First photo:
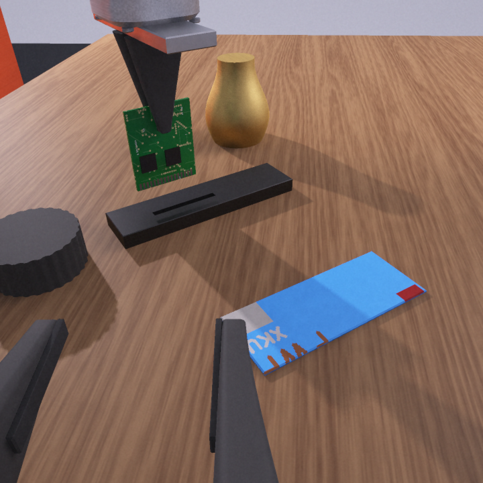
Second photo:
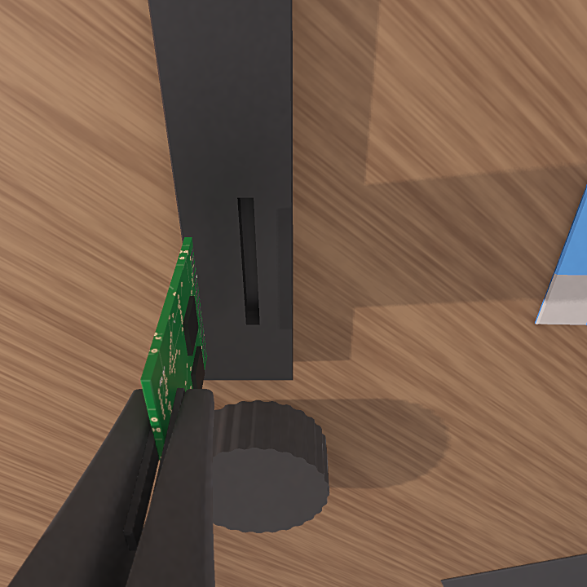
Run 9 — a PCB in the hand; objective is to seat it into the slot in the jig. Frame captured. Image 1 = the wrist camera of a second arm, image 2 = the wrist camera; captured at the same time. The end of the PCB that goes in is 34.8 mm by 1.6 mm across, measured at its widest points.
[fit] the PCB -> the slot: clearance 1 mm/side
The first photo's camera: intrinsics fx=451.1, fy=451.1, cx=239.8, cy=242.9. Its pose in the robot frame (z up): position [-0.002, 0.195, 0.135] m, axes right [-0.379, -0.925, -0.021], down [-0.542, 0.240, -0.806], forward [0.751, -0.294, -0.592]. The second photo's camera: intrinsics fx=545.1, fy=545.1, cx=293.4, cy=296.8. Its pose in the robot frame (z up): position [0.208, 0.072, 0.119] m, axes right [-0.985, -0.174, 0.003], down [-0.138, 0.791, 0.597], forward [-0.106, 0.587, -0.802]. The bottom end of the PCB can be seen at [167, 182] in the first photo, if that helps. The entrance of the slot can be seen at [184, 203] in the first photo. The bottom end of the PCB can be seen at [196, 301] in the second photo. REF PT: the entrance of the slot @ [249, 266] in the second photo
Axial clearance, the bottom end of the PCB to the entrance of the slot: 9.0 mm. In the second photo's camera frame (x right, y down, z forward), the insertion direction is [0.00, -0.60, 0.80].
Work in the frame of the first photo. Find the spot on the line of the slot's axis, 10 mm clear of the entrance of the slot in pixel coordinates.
[183, 187]

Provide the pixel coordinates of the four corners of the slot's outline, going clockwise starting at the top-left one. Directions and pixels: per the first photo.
[152, 212], [212, 192], [215, 195], [154, 215]

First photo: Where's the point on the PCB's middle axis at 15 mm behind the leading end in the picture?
[163, 157]

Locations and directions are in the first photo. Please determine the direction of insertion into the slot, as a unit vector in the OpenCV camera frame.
[0.02, 0.81, 0.59]

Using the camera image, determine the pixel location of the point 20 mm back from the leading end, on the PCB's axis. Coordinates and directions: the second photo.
[183, 359]

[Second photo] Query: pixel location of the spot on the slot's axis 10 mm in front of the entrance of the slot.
[246, 290]

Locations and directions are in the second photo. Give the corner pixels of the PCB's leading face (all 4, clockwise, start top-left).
[184, 236], [192, 236], [207, 355], [201, 355]

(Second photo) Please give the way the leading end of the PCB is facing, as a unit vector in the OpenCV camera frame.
[0.00, -0.60, 0.80]

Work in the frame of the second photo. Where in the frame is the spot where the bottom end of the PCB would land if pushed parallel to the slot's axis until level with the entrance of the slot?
[202, 279]

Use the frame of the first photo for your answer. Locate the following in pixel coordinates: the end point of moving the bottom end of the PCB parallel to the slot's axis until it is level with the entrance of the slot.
[169, 196]

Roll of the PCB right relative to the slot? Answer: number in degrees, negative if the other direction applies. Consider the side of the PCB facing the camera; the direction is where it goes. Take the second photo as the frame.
0

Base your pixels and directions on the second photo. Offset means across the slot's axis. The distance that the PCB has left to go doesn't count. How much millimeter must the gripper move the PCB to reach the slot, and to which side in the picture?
10.9 mm to the right

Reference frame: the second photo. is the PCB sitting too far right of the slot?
no

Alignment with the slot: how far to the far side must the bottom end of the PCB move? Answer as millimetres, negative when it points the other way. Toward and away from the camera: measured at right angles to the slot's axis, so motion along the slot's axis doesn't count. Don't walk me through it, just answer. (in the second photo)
-6.2

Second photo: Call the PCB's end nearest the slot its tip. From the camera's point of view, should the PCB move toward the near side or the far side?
Toward the near side.

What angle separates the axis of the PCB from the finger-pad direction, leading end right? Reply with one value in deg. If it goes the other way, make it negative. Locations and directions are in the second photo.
0
